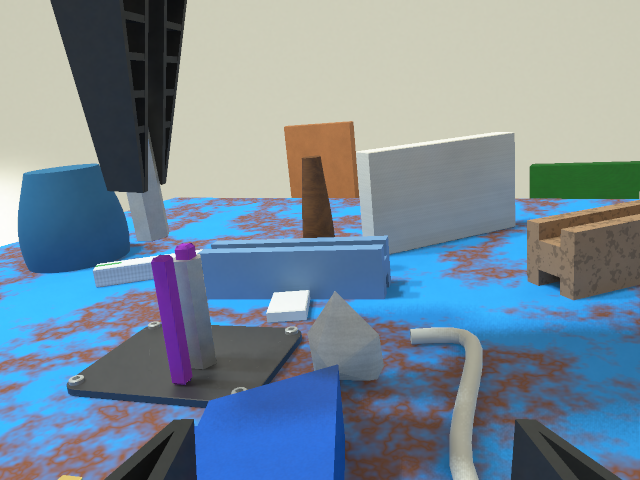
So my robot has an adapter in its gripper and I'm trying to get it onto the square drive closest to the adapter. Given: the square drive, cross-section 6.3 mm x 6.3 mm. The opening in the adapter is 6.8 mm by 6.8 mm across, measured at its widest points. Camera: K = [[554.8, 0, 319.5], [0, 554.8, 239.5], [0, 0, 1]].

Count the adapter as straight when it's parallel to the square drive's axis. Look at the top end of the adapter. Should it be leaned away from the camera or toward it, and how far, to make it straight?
Away from the camera, 4 degrees
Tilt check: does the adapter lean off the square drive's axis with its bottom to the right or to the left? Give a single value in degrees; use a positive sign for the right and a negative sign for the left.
2
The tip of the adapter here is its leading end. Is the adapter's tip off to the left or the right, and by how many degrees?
The right, 2°
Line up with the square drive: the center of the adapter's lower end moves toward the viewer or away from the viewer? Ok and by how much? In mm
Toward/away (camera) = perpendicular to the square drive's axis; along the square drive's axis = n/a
Toward, 1 mm
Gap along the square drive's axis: 8 mm
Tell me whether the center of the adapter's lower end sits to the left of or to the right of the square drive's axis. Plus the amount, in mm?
Left, 2 mm
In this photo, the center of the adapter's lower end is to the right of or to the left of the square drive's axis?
Left
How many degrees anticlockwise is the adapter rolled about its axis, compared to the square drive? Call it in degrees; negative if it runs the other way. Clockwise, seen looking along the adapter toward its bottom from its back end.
-3
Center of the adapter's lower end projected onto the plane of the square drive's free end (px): (157, 256)
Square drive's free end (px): (161, 256)
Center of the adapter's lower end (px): (153, 236)
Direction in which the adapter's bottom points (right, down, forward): [0.11, 0.94, 0.31]
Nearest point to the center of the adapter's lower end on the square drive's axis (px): (158, 236)
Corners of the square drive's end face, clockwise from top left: (151, 258), (159, 254), (170, 254), (163, 258)
